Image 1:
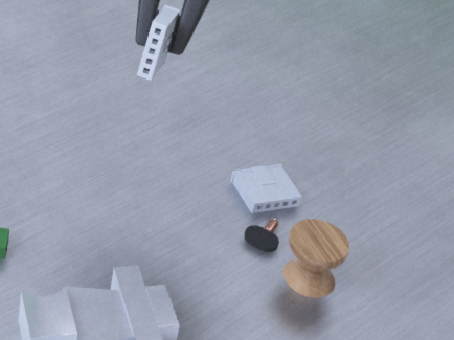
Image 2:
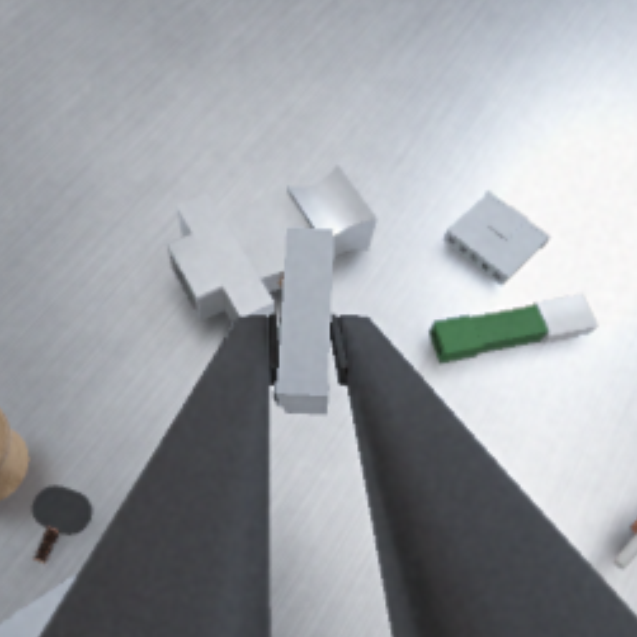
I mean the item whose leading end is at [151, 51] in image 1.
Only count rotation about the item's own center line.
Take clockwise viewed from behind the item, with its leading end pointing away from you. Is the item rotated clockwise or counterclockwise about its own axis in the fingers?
counterclockwise
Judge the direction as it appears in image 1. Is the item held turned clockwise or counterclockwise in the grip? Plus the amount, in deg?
4.1° clockwise
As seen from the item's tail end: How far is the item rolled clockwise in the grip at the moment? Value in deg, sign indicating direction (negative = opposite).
-4.1
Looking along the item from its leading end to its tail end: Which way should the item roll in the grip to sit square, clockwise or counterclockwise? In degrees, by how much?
4.1° counterclockwise
